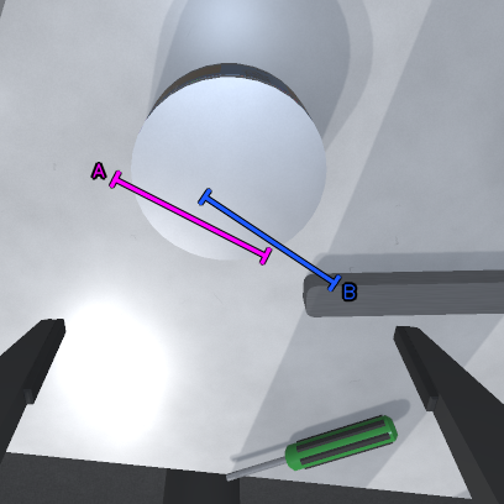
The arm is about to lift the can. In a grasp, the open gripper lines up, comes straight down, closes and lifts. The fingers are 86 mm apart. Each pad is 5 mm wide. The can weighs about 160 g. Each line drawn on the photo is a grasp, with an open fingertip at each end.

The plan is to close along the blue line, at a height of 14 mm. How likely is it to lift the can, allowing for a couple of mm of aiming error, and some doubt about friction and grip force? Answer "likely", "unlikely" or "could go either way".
unlikely
